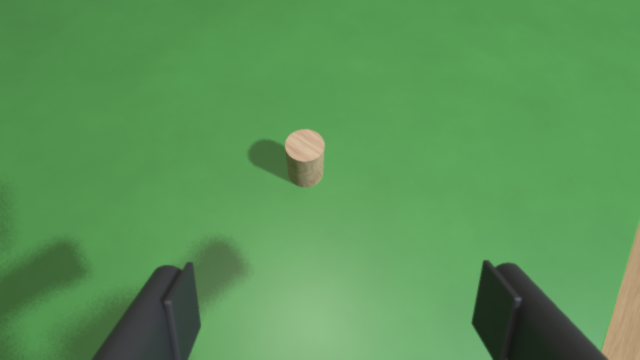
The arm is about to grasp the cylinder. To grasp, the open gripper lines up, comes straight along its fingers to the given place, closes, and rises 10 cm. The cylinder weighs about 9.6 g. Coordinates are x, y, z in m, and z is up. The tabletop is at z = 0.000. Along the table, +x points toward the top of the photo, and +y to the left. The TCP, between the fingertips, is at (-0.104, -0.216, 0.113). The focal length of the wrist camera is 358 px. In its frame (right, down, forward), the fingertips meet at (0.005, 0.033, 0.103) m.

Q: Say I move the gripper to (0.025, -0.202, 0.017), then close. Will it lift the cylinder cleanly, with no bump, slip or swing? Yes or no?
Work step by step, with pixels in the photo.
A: Open fingertips: (246, 135) and (360, 136)
Their height above the table: 0.017 m
Way in: clear.
The fingers overlap it by 0.035 m from their tips.
Width at the pads: 0.024 m
Once gripped, the pads press on it head-on.
Weight: about 9.6 g
Center of mass: (305, 159)
The pads can hold that.
Answer: Yes
